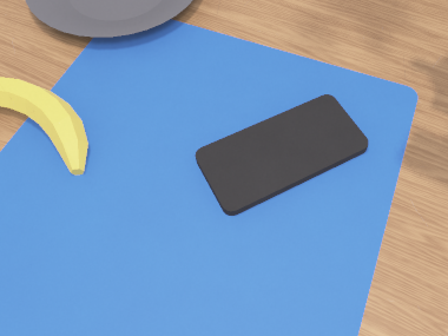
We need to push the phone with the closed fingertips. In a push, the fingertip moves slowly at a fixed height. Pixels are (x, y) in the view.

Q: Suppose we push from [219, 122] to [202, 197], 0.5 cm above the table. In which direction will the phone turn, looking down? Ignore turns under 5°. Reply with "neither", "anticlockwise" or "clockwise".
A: anticlockwise
